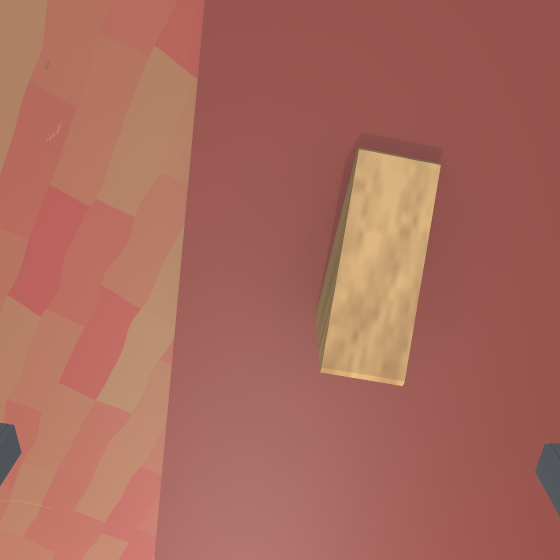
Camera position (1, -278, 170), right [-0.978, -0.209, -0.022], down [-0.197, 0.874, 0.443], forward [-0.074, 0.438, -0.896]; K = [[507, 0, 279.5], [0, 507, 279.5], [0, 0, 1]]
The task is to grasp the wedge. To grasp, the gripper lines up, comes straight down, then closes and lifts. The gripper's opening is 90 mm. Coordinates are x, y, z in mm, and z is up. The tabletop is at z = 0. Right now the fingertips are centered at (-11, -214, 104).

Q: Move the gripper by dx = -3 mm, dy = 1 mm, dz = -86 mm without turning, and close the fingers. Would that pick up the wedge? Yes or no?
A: No
